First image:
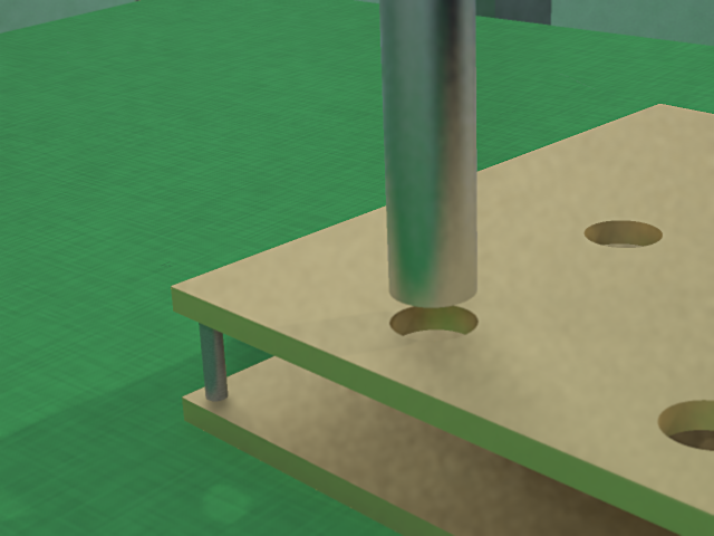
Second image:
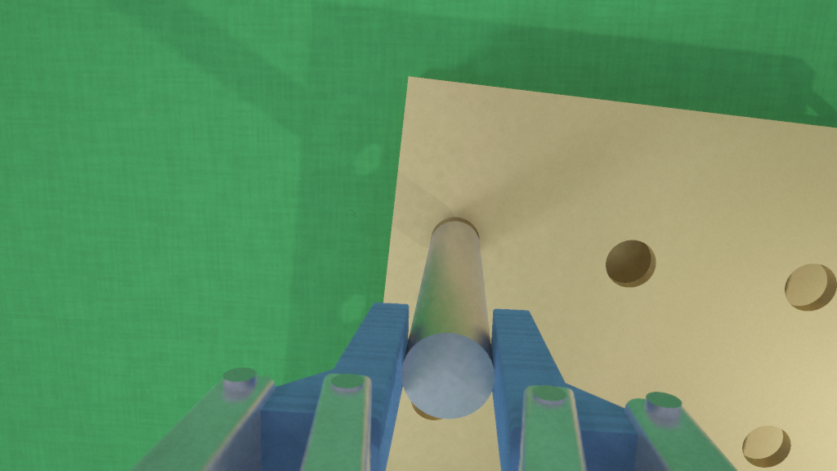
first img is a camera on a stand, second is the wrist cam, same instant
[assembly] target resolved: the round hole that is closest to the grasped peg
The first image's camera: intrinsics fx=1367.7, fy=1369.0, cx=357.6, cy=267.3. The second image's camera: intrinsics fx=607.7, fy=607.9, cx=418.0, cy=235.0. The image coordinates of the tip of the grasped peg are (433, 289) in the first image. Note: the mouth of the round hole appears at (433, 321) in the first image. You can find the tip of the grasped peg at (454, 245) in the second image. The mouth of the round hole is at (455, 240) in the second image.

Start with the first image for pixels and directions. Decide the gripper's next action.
It's lined up and straight, so slide it straight in.
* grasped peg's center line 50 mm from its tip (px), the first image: (427, 36)
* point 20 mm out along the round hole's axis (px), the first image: (431, 226)
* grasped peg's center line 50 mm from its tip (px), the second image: (452, 289)
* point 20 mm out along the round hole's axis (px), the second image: (454, 254)
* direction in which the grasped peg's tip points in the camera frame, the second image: [0.07, -0.22, 0.97]
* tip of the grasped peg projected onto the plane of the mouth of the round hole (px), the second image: (455, 240)
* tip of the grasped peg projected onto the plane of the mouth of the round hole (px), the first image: (433, 321)
